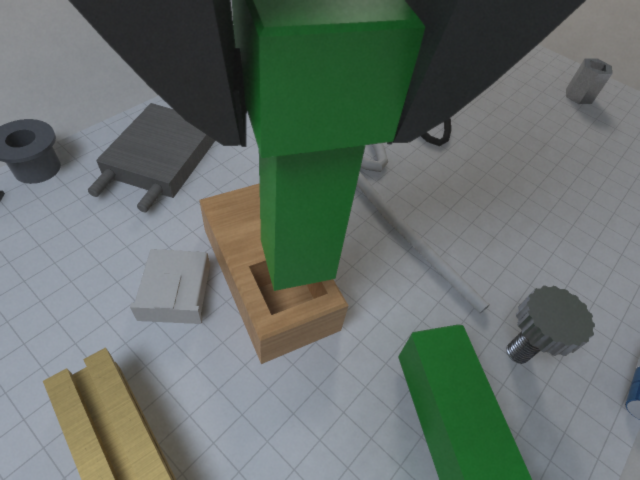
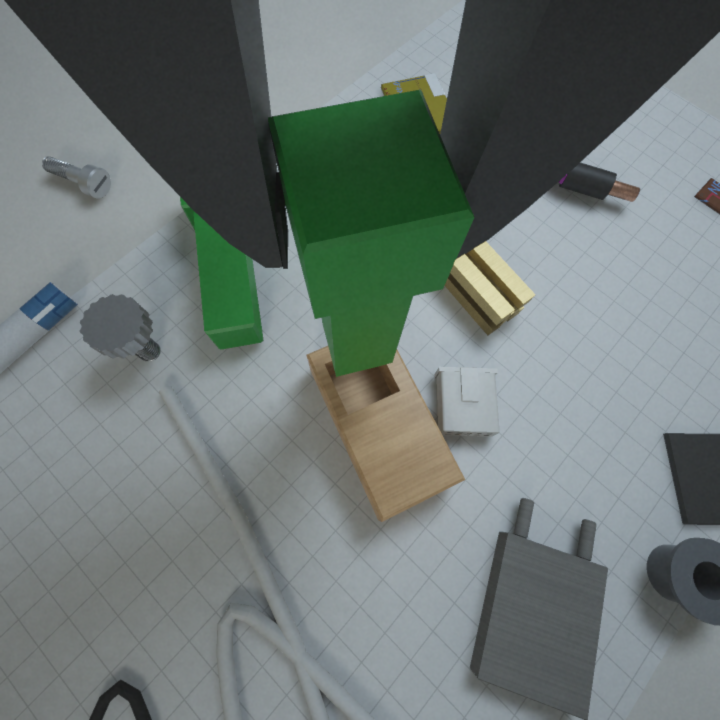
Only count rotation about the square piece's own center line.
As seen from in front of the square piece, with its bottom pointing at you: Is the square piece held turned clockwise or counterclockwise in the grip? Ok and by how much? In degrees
12 degrees clockwise
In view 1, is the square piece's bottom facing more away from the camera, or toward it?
Away
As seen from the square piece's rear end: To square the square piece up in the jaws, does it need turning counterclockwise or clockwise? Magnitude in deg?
12 degrees clockwise
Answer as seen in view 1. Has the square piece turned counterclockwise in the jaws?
Yes
